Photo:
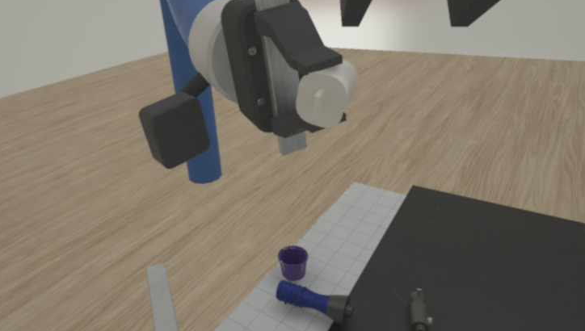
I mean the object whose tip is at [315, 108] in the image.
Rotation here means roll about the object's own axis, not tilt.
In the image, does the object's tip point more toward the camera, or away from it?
Toward
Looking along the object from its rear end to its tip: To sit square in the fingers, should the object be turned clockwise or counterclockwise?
Clockwise
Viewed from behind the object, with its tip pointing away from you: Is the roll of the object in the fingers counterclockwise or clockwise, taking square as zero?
Counterclockwise
